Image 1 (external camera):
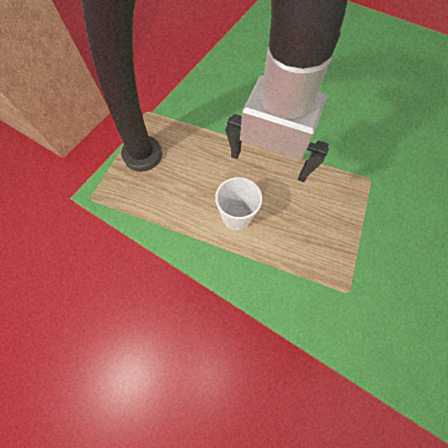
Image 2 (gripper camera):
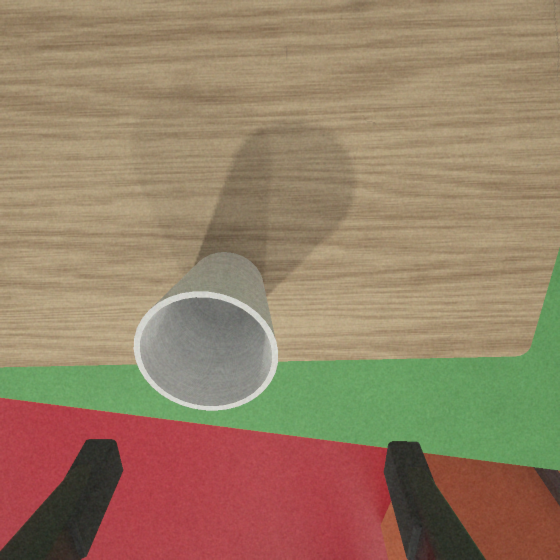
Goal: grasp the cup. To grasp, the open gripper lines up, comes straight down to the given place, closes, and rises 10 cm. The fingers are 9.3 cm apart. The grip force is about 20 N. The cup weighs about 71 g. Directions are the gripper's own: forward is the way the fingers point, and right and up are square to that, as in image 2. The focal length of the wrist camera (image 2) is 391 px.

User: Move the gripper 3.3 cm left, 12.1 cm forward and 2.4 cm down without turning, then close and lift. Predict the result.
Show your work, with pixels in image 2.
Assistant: Open fingertips: [146, 327] and [287, 328]
Their height above the table: 5.8 cm
Way in: clear.
The fingers overlap it by 3.2 cm from their tips.
Width at the pads: 8.1 cm
Once gripped, the pads press on it about 10° from head-on.
Weight: about 71 g
Center of mass: [218, 313], 0.2 cm horizontally from the middle of where it's gripped
The pads can hold that.
Answer: It's held firmly, and lifts cleanly.
